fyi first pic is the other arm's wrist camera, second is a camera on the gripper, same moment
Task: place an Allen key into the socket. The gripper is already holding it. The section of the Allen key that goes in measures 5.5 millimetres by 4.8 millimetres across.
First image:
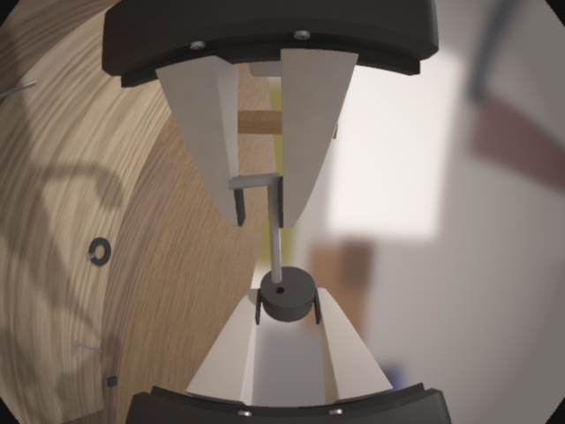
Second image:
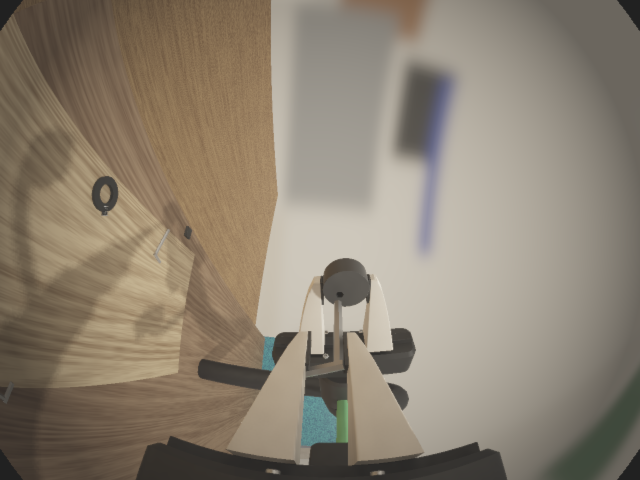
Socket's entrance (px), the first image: (279, 290)
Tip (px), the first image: (276, 280)
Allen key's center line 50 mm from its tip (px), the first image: (273, 190)
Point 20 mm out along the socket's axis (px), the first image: (279, 265)
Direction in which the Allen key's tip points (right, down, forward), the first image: [0.02, 0.93, 0.36]
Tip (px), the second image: (337, 302)
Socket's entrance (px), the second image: (339, 294)
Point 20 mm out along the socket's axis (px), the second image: (340, 315)
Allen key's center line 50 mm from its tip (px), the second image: (338, 358)
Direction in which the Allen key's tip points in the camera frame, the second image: [0.05, -0.34, 0.94]
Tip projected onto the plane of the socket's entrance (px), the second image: (337, 294)
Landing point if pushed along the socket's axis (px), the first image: (277, 290)
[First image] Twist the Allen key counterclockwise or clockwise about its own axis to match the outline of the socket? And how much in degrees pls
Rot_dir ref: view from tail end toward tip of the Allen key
Hard to tell from this view: somewhere between 28.0 deg clockwise and 4.0 deg counterclockwise. A closer look or another angle would help.
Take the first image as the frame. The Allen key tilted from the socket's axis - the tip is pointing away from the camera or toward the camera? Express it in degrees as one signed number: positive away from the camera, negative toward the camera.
-8.1
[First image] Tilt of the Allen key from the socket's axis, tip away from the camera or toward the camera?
Toward
